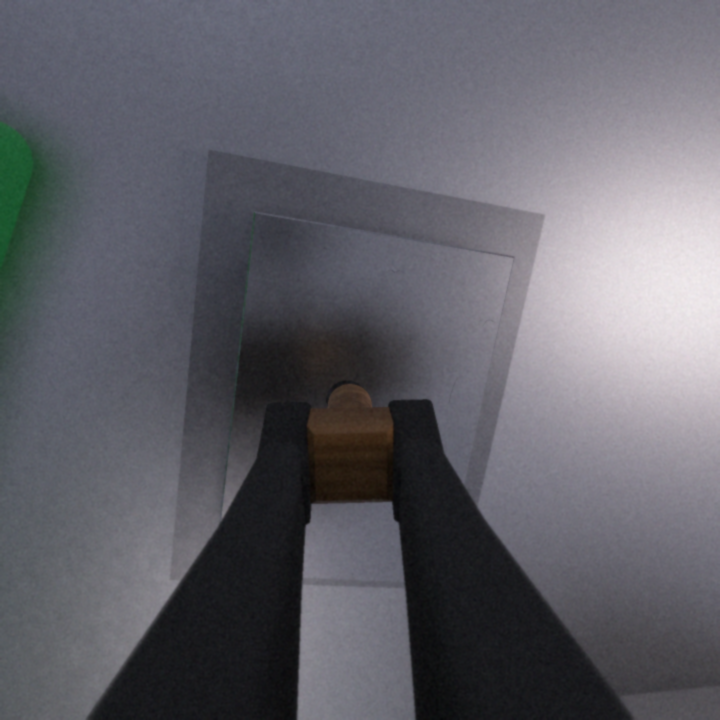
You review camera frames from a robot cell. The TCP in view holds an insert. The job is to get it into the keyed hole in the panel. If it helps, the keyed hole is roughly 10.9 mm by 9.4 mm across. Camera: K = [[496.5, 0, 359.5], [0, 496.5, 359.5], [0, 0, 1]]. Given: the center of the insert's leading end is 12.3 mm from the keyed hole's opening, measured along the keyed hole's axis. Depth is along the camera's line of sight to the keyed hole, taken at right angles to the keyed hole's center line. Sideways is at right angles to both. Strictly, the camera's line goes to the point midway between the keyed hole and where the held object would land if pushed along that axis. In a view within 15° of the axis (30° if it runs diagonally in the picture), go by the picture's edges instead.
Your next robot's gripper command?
Swing the insert's tail end 6 degrees right and 4 degrees to the far side, pivoting on its tip. Twist it 10 degrees clockwise, as seen from its tail end. Move the insert 3.1 mm to the far side. Then guide it straight in.
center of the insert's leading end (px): (349, 404)
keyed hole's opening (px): (346, 399)
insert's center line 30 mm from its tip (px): (351, 464)
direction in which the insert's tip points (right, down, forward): [-0.03, -0.21, 0.98]
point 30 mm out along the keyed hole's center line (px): (368, 453)
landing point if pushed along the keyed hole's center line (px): (342, 387)
